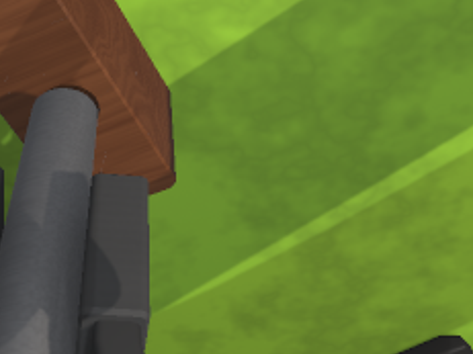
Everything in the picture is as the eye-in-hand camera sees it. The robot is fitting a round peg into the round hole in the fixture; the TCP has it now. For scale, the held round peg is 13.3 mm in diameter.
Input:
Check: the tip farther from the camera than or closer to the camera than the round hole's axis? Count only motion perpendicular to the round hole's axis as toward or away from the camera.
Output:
Closer
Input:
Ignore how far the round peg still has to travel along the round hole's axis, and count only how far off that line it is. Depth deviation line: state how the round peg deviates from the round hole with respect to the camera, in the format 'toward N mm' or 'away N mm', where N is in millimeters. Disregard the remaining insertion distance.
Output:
toward 7.0 mm
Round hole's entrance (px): [68, 108]
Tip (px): [64, 113]
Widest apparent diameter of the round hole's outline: 62 px
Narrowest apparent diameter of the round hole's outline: 47 px
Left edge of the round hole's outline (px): [38, 104]
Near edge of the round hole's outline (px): [72, 85]
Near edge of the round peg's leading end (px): [68, 88]
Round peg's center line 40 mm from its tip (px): [28, 332]
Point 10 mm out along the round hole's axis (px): [63, 145]
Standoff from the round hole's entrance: 8.6 mm
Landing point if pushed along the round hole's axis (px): [69, 83]
